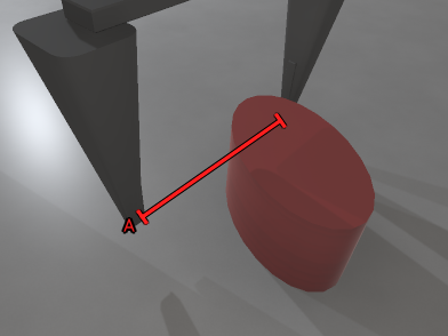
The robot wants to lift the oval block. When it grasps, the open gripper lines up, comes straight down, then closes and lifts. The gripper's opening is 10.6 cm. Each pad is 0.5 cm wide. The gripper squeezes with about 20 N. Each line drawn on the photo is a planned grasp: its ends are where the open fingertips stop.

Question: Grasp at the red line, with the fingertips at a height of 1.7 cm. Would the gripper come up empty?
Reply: Yes.
